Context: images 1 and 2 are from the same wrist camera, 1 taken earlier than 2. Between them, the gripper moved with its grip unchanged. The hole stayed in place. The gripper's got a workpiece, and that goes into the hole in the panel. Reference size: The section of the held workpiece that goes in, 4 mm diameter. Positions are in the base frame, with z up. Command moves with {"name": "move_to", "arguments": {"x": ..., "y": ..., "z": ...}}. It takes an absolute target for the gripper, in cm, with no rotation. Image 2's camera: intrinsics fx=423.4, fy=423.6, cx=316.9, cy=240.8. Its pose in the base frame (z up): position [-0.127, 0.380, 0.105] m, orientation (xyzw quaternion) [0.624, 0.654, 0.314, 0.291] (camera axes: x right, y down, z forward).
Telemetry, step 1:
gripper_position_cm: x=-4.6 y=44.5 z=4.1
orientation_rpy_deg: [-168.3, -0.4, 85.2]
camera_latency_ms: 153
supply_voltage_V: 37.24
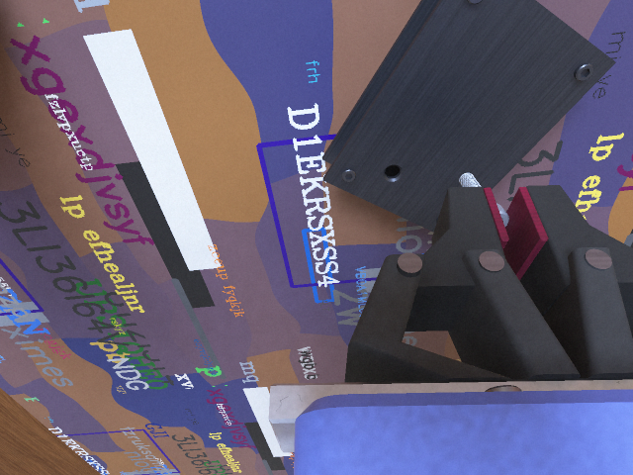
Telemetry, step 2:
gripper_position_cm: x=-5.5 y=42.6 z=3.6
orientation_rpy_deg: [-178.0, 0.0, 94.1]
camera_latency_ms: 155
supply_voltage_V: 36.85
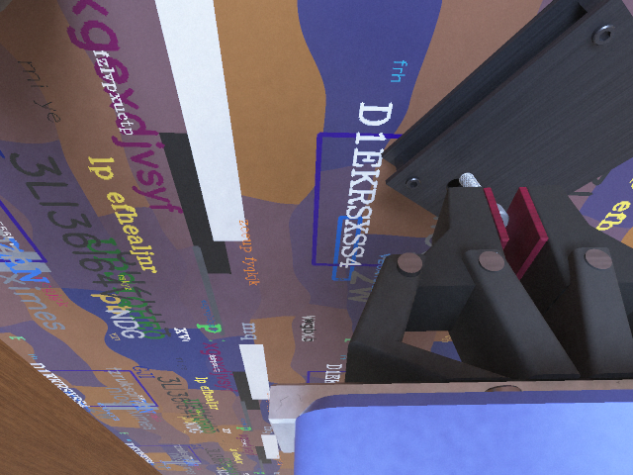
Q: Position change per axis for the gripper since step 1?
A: x=-0.9 y=-1.9 z=-0.5

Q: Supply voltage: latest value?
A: 36.85 V

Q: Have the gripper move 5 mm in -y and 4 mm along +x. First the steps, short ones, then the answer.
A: Now at x=-5.5 y=42.6 z=3.6
Move by x=0.4 y=-0.5 z=0.0
x: -5.5 + 0.4 = -5.1
y: 42.6 - 0.5 = 42.1
z: 3.6 + 0.0 = 3.6
Answer: {"name": "move_to", "arguments": {"x": -5.1, "y": 42.1, "z": 3.6}}
